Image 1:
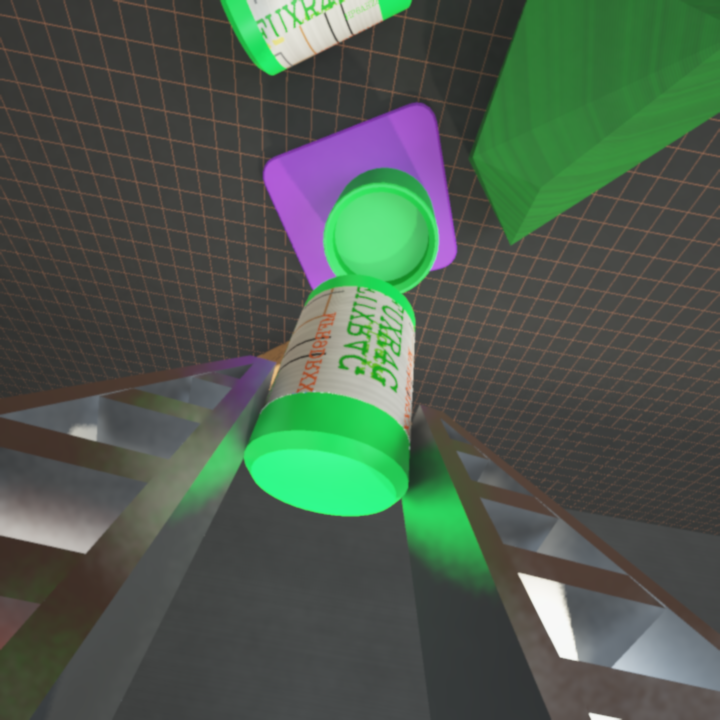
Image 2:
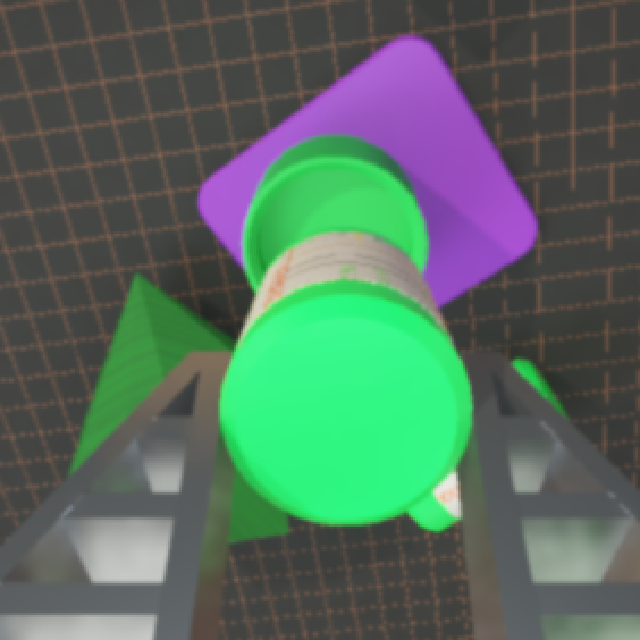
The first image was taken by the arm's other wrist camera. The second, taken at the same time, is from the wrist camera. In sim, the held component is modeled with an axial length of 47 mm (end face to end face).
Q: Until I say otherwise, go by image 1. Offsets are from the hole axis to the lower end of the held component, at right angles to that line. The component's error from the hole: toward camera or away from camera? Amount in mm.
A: Away from camera, 3 mm.

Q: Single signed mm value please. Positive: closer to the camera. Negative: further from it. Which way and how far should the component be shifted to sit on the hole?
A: 3

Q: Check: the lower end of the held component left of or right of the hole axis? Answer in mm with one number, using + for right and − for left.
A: -2

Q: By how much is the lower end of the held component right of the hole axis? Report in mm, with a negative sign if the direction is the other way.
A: -2

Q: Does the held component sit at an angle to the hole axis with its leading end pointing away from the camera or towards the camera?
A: towards

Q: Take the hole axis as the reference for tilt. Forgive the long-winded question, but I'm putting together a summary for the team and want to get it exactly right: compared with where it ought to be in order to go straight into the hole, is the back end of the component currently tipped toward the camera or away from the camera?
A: Away
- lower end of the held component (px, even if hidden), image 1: [359, 318]
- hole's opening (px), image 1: [379, 246]
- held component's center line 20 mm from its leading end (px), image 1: [347, 372]
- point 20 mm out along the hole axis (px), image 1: [376, 270]
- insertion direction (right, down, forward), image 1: [0.10, -0.64, 0.77]
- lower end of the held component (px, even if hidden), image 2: [343, 310]
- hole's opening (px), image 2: [334, 251]
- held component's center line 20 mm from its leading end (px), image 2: [344, 347]
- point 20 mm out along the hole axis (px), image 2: [334, 282]
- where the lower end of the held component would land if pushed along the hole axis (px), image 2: [342, 234]
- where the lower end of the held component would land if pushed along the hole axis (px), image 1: [372, 254]

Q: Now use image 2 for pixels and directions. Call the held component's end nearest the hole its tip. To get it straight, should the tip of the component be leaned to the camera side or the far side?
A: Lean it 7° to the camera side.

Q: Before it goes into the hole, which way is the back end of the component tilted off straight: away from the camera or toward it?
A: The back end is tilted 7° toward the camera.
